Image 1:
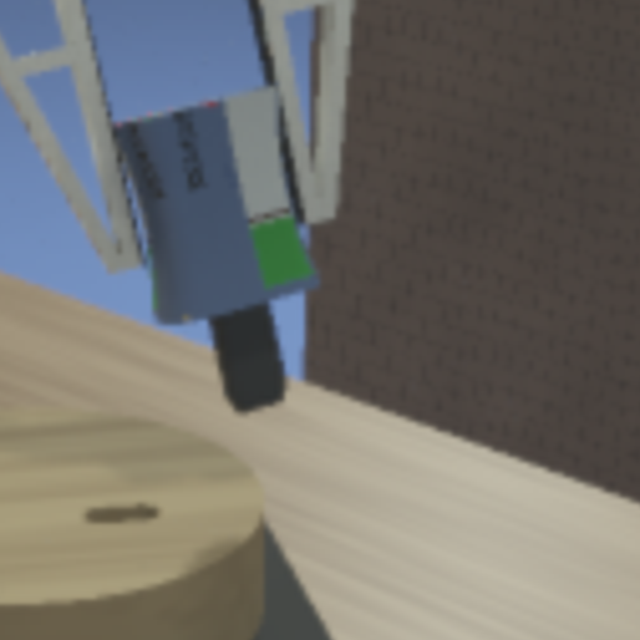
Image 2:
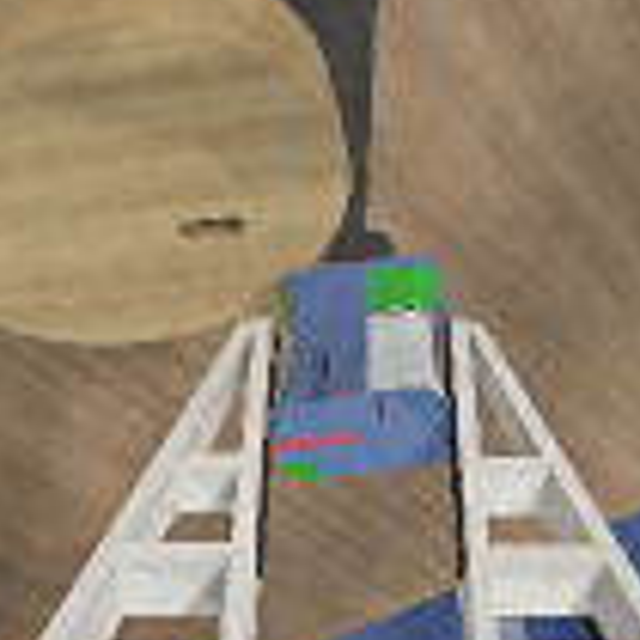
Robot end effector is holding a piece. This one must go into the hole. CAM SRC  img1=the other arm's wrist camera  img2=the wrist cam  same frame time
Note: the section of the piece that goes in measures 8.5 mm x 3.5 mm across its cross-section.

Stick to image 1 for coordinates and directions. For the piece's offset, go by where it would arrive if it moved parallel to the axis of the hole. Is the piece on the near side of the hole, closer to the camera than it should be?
No
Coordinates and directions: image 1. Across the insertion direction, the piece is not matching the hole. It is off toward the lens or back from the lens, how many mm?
Back from the lens, 10.3 mm.
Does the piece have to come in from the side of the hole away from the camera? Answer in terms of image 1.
Yes
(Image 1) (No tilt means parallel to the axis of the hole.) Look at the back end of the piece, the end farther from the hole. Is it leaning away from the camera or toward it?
Away
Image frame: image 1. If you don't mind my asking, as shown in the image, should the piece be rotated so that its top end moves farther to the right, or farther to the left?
Its top end should move 13° farther to the right.
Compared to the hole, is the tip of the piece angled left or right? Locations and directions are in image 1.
Right.
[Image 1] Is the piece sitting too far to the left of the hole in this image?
No
